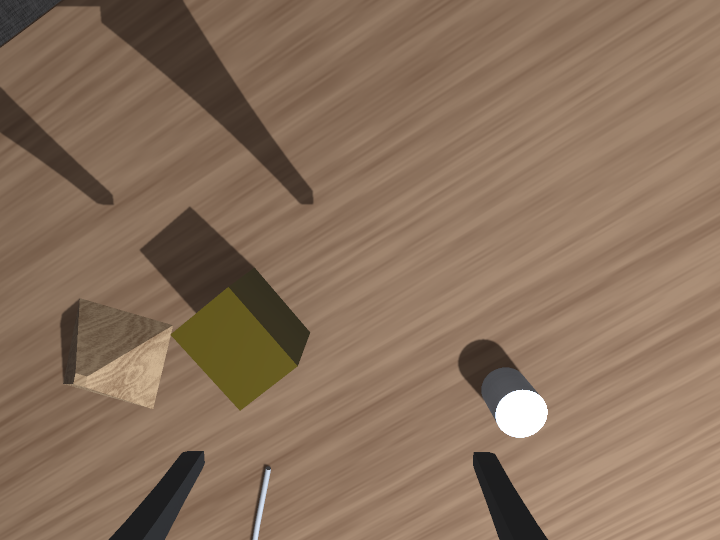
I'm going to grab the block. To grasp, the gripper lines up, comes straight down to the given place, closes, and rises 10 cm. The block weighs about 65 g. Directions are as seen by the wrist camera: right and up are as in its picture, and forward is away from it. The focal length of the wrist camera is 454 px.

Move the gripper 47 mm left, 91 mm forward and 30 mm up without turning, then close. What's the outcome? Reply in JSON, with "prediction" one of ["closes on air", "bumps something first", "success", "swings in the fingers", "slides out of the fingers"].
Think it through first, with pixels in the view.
Open fingertips: (172, 324) and (334, 324)
Their height above the table: 14 mm
Way in: clear.
The fingers overlap it by 33 mm from their tips.
Width at the pads: 45 mm
Once gripped, the pads press on it about 20° from head-on.
Weight: about 65 g
Center of mass: (247, 333), 3 mm horizontally from the middle of where it's gripped
The pads can hold that.
Answer: {"prediction": "success"}

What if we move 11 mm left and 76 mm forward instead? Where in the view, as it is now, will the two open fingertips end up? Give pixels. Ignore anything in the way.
(236, 390) and (409, 391)

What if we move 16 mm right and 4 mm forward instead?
(260, 451) and (520, 452)

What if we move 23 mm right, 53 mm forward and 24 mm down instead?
(302, 462) and (497, 463)

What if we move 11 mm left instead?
(169, 457) and (437, 458)
